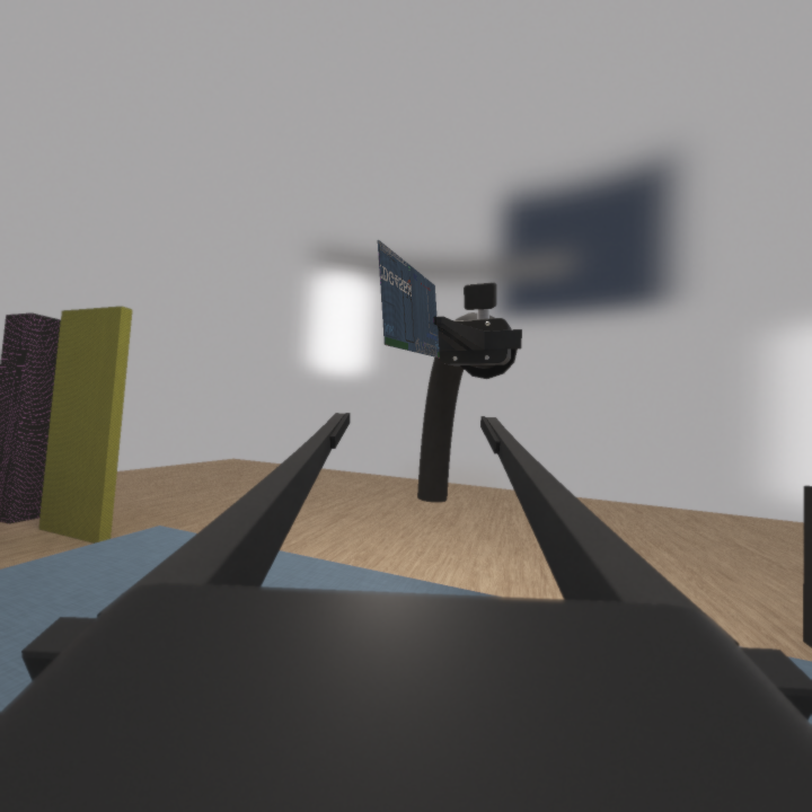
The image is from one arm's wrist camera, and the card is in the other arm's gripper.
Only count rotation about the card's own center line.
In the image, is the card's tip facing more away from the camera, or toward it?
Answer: Toward
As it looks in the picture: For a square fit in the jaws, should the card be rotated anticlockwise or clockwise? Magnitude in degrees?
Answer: 5° clockwise
